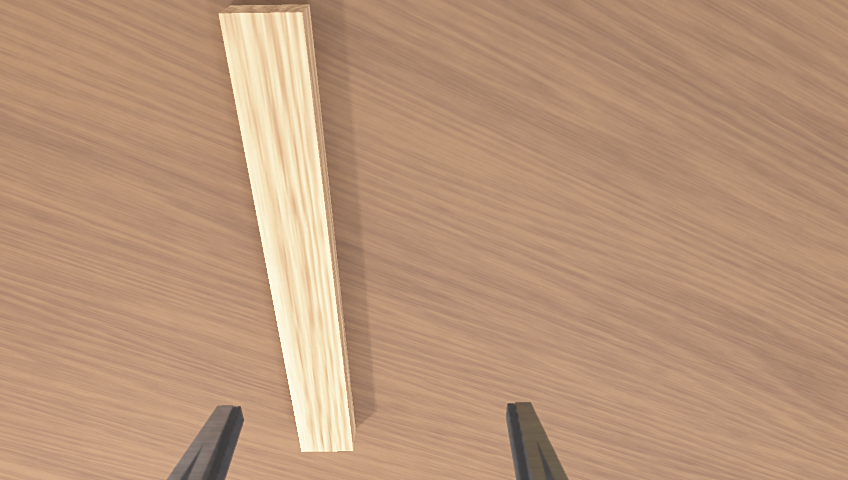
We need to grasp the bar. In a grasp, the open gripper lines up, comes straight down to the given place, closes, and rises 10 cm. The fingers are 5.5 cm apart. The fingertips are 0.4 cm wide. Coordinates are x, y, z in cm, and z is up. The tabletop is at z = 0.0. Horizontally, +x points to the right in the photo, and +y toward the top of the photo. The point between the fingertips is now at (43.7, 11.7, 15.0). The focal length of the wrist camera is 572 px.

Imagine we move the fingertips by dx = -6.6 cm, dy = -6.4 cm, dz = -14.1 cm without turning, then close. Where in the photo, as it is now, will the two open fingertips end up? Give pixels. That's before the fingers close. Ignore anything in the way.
(203, 274) and (318, 272)

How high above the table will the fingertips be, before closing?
0.9 cm

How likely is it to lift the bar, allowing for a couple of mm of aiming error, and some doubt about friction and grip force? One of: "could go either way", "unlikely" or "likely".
unlikely

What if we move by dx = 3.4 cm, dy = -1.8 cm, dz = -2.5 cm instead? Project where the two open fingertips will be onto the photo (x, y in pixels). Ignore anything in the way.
(407, 383) and (614, 381)

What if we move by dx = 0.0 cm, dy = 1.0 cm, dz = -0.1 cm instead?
(235, 375) and (509, 372)
